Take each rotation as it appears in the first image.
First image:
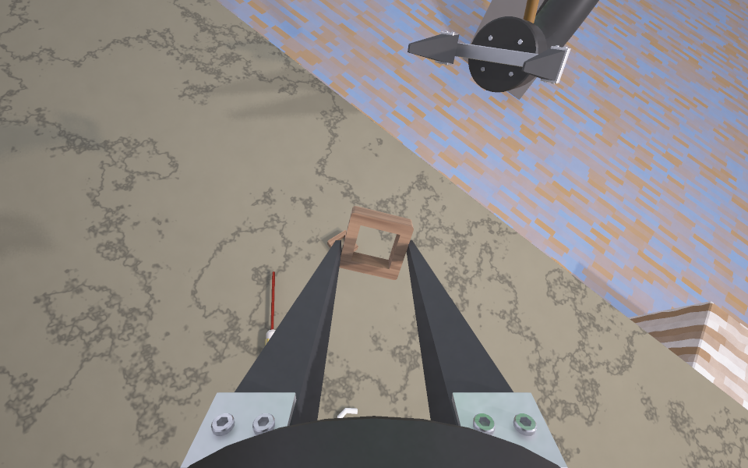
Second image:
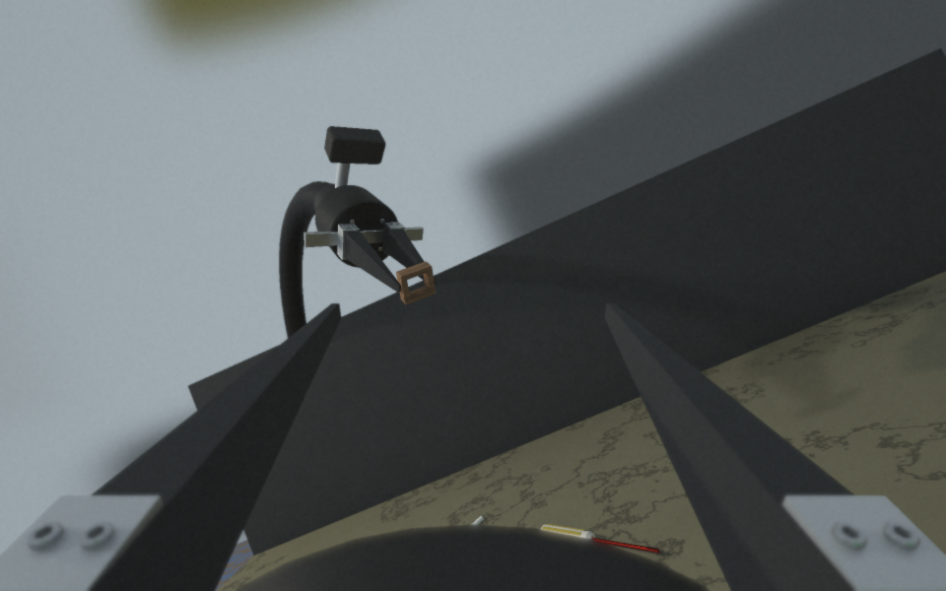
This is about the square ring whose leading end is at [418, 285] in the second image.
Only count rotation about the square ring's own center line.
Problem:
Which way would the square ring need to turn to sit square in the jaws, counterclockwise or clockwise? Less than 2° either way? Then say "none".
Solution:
counterclockwise
